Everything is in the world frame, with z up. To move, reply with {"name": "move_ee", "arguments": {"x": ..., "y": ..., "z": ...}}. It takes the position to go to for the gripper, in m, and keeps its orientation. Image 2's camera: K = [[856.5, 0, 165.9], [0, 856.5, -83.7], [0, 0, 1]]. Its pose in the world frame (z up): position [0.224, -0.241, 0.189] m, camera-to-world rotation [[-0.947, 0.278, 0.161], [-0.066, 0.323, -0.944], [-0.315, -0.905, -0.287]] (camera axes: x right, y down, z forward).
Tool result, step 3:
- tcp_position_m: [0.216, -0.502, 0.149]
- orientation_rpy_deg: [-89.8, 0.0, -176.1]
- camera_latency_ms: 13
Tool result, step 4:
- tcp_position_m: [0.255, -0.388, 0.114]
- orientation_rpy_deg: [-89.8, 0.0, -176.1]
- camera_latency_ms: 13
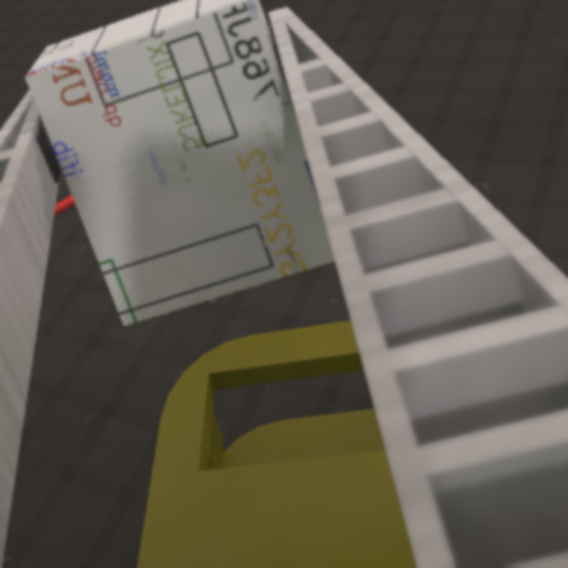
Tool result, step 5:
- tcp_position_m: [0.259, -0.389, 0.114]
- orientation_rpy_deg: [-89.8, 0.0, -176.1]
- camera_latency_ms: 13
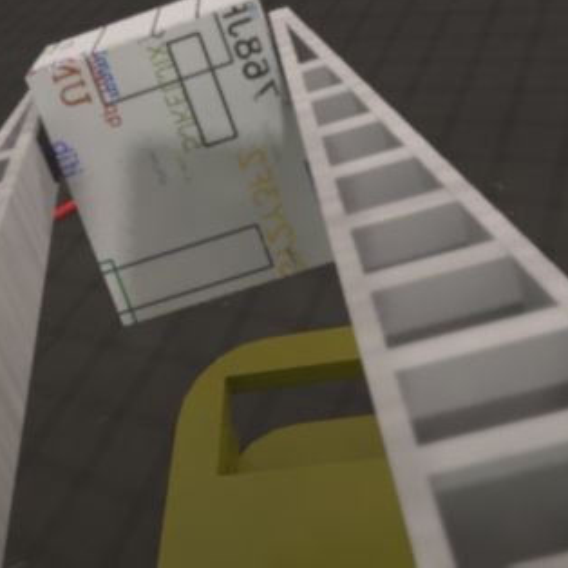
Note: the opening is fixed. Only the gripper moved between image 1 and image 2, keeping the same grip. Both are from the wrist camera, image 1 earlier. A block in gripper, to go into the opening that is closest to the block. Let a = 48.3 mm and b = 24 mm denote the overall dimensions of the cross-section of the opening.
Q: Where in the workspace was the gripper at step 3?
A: [0.216, -0.502, 0.149]
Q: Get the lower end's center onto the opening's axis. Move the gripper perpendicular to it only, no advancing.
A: {"name": "move_ee", "arguments": {"x": 0.251, "y": -0.394, "z": 0.114}}
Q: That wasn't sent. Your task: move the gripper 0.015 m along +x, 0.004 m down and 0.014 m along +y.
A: {"name": "move_ee", "arguments": {"x": 0.274, "y": -0.375, "z": 0.110}}
